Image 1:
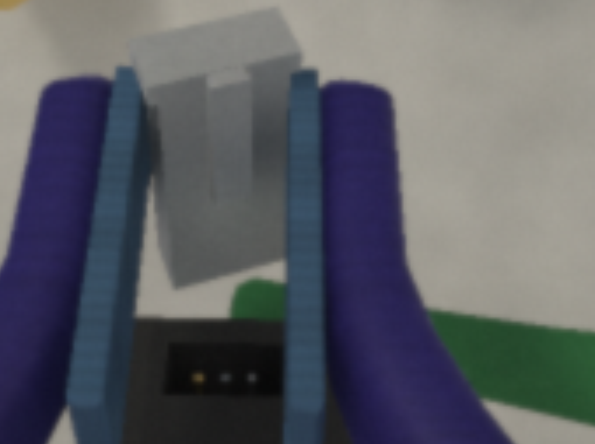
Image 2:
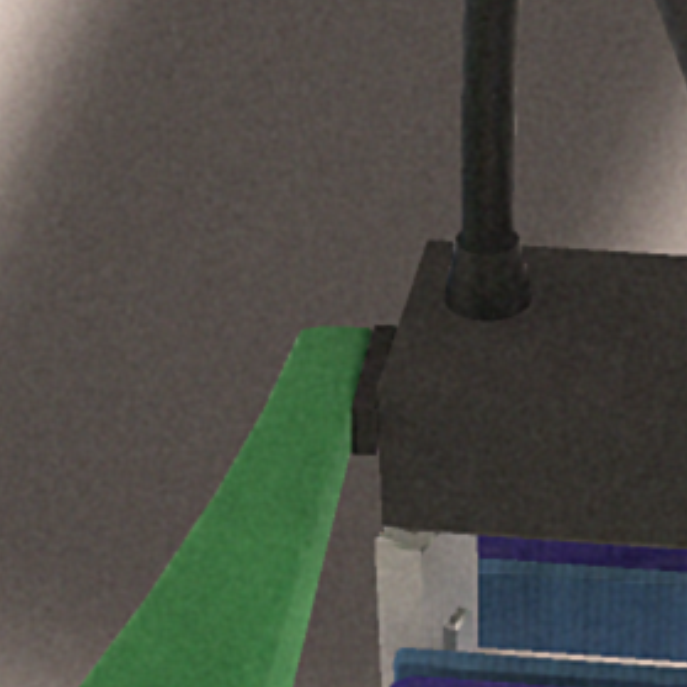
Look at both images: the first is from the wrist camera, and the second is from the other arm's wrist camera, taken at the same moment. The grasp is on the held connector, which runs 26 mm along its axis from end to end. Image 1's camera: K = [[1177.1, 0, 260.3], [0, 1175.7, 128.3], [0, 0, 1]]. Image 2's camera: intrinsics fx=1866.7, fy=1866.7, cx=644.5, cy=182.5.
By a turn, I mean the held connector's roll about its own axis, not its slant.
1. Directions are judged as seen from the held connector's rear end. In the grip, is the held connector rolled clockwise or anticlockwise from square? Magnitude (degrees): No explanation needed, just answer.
20° anticlockwise

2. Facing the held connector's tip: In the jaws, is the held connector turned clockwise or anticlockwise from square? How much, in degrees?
20° clockwise

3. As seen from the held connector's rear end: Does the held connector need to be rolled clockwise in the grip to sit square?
yes

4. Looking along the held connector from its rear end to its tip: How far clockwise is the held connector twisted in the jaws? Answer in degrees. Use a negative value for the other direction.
-20
